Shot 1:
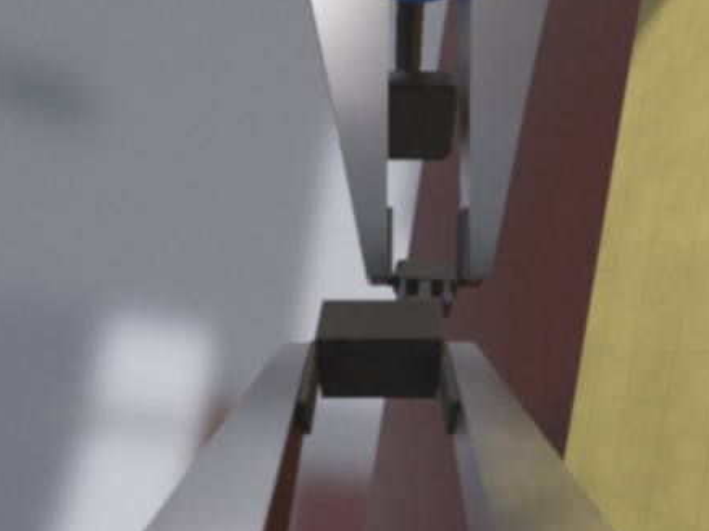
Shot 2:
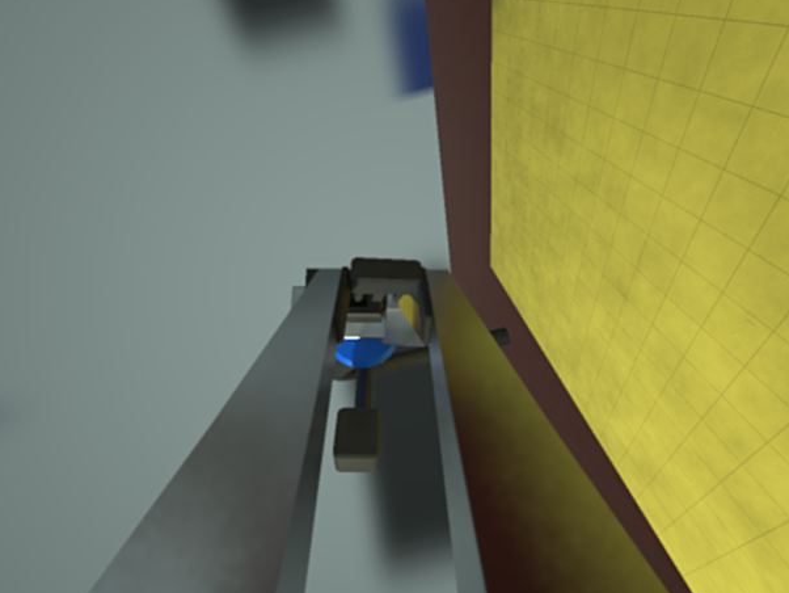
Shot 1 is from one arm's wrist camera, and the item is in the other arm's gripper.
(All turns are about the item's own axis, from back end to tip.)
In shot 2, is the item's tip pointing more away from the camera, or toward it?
Away
